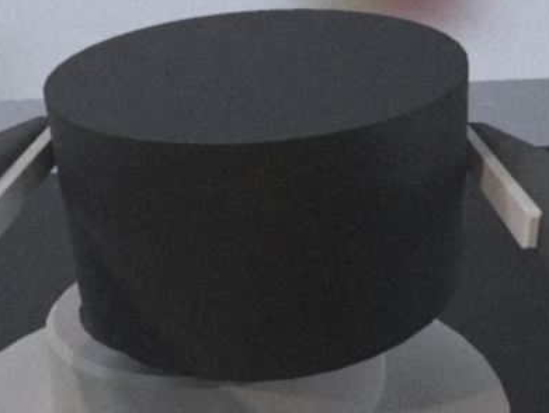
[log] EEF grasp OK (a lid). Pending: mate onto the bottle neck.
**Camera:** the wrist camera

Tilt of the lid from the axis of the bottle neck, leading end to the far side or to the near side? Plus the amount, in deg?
far side, 10.4°
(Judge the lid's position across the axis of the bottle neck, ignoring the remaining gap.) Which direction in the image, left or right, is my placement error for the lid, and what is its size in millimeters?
Right, 8.0 mm
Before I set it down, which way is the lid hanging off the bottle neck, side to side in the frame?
Right
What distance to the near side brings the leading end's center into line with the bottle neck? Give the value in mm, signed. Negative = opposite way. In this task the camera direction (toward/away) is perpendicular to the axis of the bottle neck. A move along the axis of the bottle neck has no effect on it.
-2.2
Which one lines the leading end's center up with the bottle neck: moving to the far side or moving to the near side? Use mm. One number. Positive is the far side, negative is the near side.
2.2
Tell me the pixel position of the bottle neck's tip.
[220, 292]
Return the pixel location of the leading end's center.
[274, 251]
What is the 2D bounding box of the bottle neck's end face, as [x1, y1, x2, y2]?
[53, 236, 376, 377]
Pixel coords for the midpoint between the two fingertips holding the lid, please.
[266, 130]
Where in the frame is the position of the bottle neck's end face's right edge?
[374, 282]
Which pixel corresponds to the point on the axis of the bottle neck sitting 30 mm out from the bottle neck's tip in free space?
[211, 88]
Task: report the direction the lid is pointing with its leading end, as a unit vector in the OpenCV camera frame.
[0.04, 0.94, 0.33]
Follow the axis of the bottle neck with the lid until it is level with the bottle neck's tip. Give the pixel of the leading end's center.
[275, 295]
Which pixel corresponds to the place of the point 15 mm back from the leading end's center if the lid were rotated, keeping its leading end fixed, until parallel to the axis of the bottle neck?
[271, 148]
